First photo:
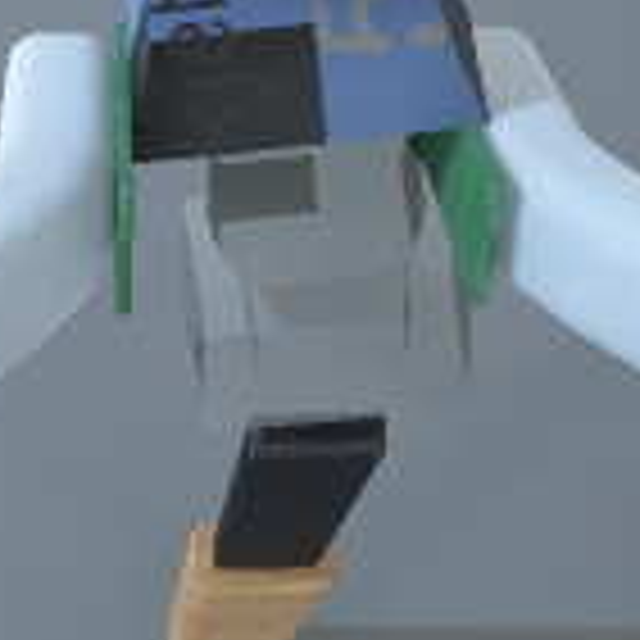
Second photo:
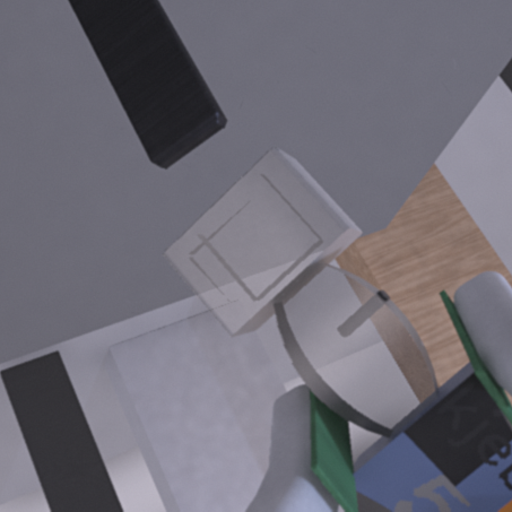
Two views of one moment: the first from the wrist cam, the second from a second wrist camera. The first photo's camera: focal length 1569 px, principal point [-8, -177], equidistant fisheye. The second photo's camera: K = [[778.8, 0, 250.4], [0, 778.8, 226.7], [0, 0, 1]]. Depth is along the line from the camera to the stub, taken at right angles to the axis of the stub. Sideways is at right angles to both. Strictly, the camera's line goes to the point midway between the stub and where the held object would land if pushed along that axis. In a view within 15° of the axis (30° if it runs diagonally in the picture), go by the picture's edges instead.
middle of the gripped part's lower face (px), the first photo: [332, 353]
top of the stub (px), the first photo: [319, 431]
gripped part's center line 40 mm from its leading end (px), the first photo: [299, 51]
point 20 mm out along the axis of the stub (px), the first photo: [350, 359]
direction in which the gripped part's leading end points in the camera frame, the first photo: [0.22, 0.76, 0.61]
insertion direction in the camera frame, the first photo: [0.06, 0.63, 0.77]
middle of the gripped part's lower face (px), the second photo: [230, 204]
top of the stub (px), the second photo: [192, 146]
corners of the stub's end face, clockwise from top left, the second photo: [157, 165], [218, 121], [226, 127], [166, 170]
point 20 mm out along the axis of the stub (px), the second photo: [252, 257]
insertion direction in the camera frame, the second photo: [-0.45, -0.81, 0.38]
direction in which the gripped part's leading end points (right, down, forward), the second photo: [-0.64, -0.73, 0.22]
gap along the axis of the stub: 9.4 mm
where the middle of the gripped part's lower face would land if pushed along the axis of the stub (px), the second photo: [203, 155]
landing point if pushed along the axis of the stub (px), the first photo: [319, 387]

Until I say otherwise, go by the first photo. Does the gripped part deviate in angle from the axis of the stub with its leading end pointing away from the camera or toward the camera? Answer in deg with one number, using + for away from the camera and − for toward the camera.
-7

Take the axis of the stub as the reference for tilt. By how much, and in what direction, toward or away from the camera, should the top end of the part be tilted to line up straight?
7° toward the camera

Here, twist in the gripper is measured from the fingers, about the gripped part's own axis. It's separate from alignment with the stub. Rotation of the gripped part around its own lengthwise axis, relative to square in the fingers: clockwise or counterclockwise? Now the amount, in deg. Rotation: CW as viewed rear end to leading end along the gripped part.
clockwise, 1 degree

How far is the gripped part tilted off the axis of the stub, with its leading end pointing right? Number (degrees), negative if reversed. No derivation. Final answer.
13

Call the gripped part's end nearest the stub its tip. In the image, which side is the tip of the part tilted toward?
Right

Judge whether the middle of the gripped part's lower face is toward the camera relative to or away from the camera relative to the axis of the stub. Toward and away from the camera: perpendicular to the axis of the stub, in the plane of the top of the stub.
away

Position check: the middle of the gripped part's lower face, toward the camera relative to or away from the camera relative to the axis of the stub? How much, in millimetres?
away, 4.1 mm

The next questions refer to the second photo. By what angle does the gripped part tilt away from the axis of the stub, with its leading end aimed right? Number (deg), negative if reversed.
-12

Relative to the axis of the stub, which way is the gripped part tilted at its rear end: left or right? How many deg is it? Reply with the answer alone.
right, 12 degrees
